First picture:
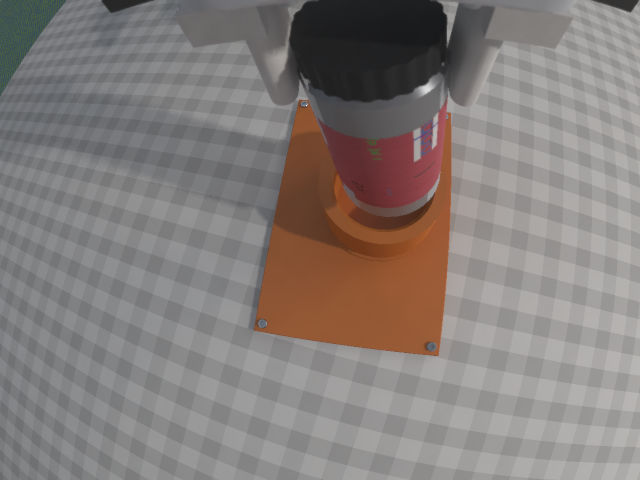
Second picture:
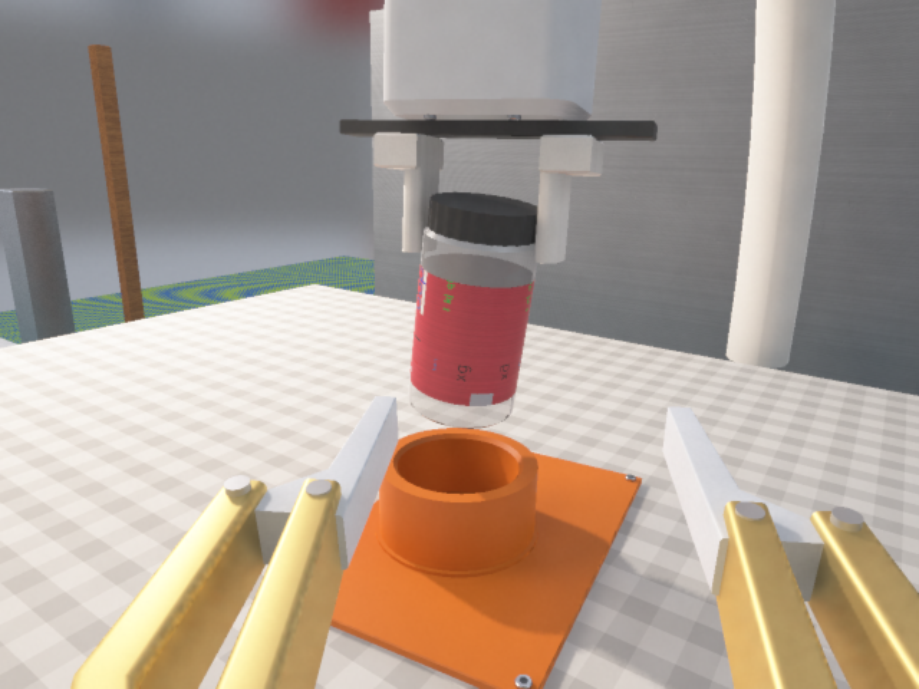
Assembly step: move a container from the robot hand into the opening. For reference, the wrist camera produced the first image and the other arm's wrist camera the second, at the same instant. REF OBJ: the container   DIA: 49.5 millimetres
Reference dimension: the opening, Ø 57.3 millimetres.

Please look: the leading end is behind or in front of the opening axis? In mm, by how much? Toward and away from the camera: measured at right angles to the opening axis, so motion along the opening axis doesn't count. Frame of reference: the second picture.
Behind, 7.6 mm

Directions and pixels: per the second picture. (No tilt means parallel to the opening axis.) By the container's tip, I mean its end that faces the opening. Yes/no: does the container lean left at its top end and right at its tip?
no

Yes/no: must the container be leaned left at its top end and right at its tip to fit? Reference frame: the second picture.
yes

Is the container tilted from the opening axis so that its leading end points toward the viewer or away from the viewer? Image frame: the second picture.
Away

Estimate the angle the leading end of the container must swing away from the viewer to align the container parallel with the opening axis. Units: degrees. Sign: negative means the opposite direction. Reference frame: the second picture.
-6

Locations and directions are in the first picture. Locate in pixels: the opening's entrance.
[383, 180]

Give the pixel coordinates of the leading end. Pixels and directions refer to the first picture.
[390, 172]

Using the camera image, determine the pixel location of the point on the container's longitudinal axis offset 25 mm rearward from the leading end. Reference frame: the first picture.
[386, 145]

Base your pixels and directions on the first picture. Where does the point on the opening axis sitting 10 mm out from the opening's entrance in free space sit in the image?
[383, 173]

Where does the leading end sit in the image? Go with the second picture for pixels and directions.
[460, 403]

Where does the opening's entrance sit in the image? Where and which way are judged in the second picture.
[458, 460]

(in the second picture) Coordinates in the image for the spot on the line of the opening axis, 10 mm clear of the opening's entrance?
[458, 441]

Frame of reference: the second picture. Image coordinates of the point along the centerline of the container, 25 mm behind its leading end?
[466, 355]

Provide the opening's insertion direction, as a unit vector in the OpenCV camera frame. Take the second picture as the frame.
[-0.02, 0.96, 0.29]

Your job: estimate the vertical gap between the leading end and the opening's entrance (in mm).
25.6 mm

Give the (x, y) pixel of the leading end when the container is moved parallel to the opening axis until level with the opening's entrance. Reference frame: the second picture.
[459, 453]

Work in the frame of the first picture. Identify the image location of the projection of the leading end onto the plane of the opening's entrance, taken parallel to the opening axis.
[387, 192]

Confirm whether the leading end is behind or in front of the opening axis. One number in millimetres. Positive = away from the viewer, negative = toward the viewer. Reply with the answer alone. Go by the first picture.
-6.8
